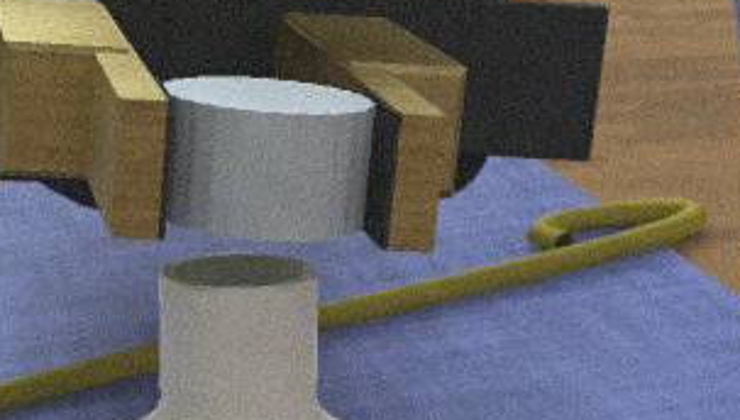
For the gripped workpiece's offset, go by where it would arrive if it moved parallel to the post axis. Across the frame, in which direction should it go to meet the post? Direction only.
left

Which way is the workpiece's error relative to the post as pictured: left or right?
Right

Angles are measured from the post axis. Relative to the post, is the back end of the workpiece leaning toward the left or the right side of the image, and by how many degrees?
Toward the right side, 4.9 degrees

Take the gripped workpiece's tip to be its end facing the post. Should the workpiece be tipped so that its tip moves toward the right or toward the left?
Its tip should move toward the right.

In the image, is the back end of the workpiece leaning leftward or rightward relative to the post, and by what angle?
Rightward, 4.9°
